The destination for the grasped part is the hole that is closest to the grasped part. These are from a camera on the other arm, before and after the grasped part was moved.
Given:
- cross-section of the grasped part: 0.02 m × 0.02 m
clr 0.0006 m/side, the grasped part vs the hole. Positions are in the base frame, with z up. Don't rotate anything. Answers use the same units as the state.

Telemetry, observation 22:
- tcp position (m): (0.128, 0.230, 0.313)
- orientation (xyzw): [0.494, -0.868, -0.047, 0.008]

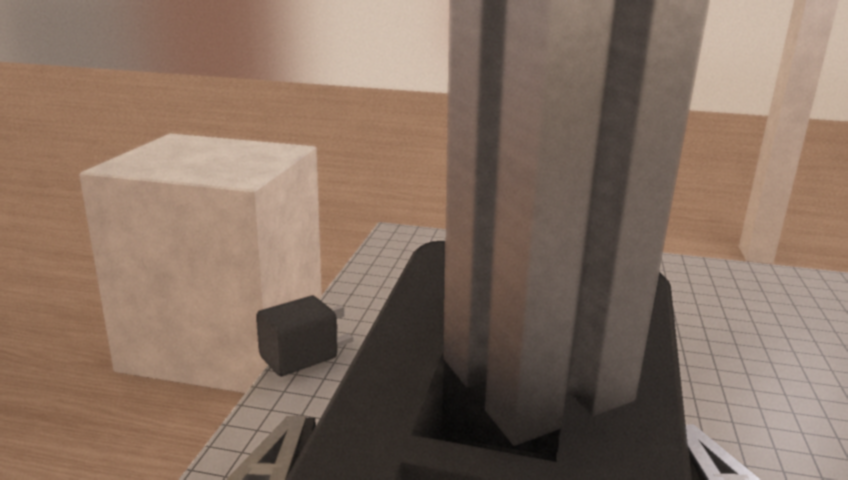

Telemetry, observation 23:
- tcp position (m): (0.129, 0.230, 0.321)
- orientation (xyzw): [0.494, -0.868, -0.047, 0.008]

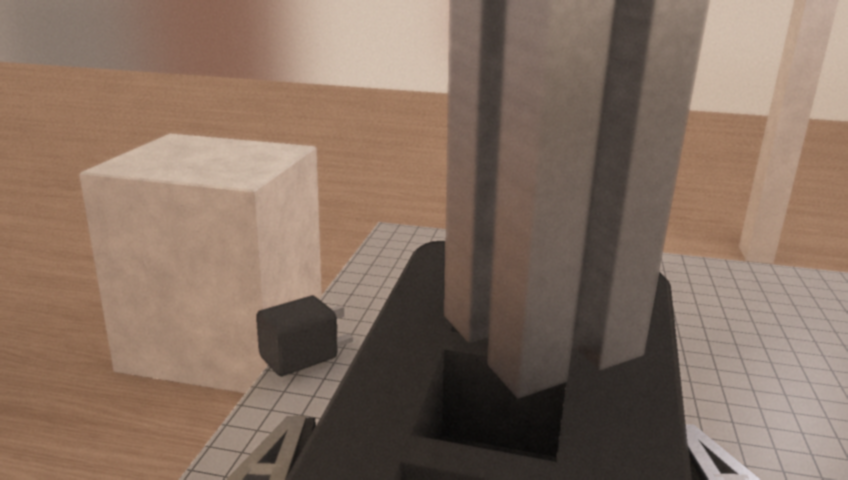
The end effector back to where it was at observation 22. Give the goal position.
(0.128, 0.230, 0.313)
